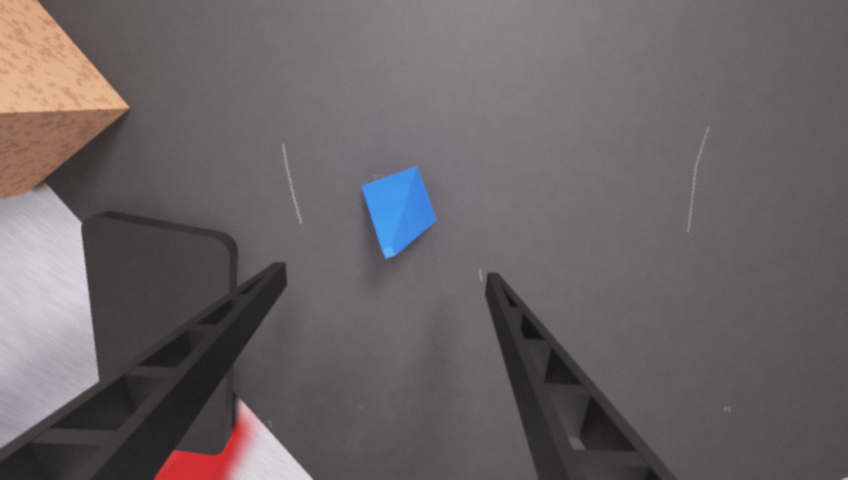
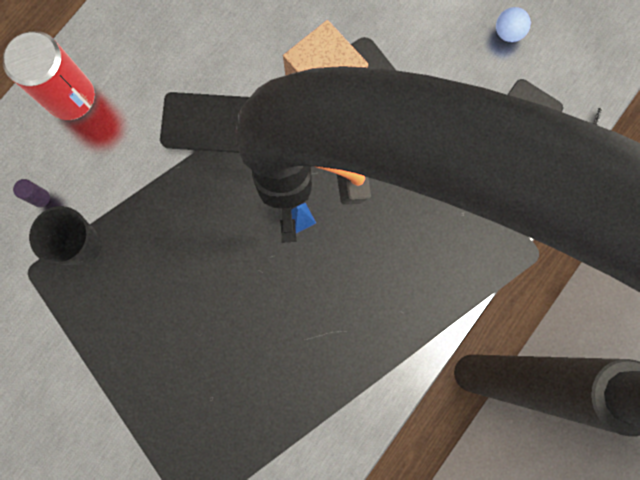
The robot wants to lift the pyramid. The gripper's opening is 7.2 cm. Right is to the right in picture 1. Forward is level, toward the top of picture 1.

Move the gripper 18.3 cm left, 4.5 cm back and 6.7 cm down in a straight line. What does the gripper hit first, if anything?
The phone
